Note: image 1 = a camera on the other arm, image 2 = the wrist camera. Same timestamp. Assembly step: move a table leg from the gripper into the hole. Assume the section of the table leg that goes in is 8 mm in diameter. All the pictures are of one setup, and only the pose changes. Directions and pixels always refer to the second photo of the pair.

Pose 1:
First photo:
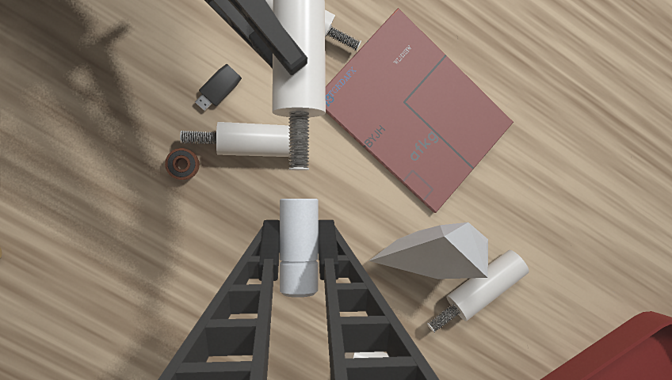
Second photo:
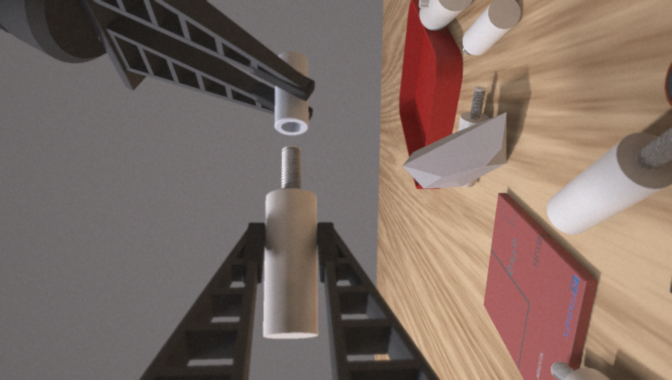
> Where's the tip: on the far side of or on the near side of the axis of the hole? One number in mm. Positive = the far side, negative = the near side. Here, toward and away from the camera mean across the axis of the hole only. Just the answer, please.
0.0

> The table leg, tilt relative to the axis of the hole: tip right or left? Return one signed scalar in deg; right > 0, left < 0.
0

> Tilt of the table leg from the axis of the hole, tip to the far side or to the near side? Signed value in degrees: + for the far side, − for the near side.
0
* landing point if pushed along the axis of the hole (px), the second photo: [291, 127]
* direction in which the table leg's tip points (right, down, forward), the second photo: [-0.03, -0.92, 0.38]

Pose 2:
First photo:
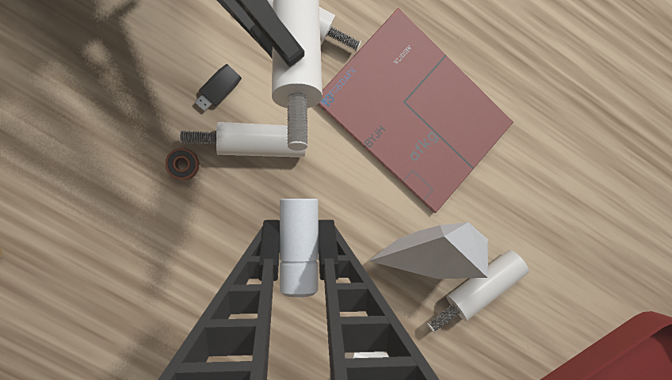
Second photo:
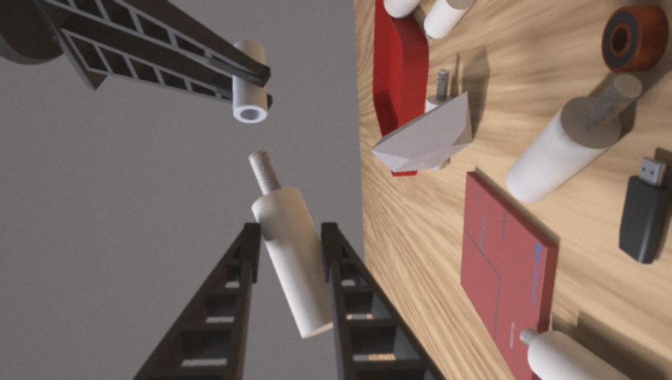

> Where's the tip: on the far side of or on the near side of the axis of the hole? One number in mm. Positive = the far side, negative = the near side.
-0.6

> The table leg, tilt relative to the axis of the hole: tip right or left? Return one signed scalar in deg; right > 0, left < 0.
-17
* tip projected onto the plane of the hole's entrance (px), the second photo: [256, 113]
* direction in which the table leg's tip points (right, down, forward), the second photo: [-0.39, -0.86, 0.33]

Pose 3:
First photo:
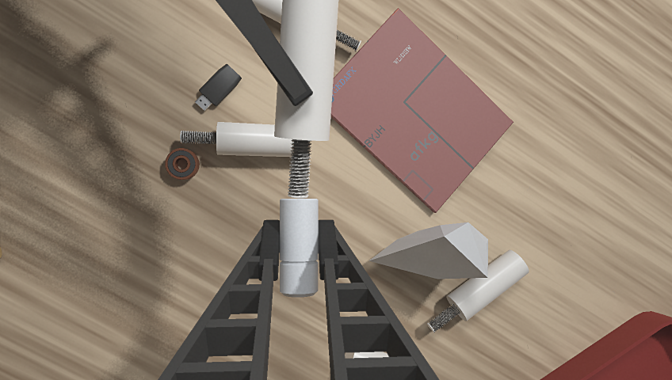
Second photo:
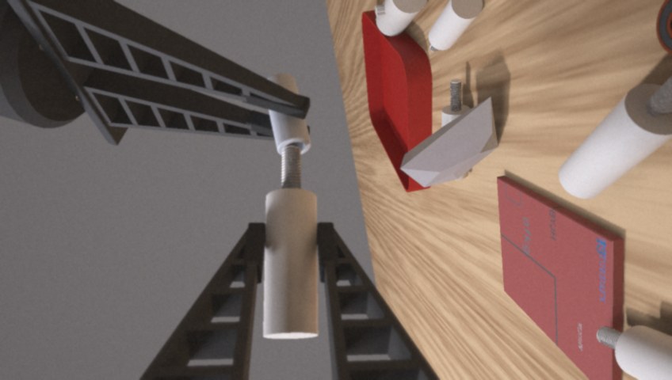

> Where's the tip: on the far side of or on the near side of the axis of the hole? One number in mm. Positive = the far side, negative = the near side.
-0.5

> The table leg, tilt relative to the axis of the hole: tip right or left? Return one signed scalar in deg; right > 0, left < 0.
+12

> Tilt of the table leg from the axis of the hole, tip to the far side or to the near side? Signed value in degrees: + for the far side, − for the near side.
-3
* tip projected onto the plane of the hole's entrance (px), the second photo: [291, 148]
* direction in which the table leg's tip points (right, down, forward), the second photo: [-0.03, -0.92, 0.38]

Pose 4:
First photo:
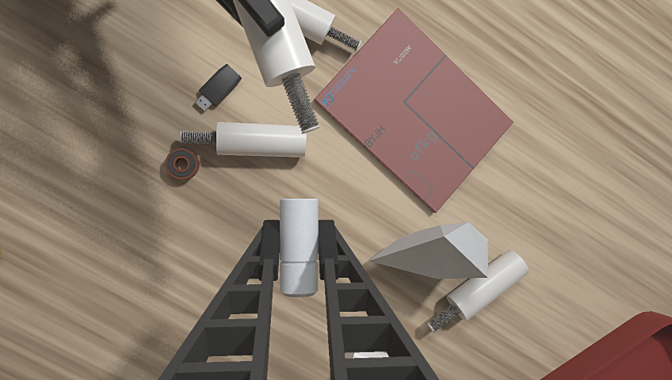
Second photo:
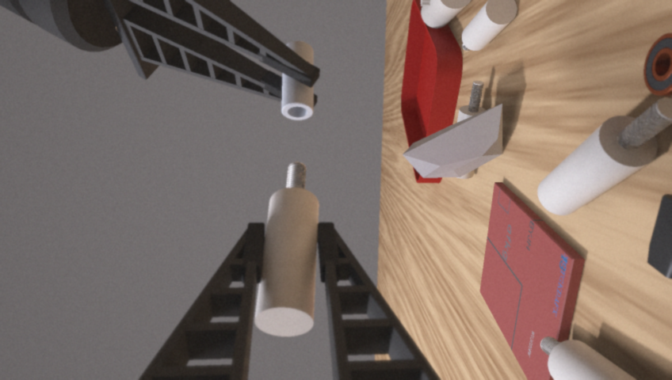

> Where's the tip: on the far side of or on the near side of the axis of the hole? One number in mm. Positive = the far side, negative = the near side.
+4.6

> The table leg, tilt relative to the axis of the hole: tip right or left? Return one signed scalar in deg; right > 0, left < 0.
+3

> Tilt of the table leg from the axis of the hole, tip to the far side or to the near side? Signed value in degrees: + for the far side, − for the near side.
+21
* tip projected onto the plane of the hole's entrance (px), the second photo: [298, 117]
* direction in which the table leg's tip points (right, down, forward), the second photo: [0.00, -0.72, 0.70]
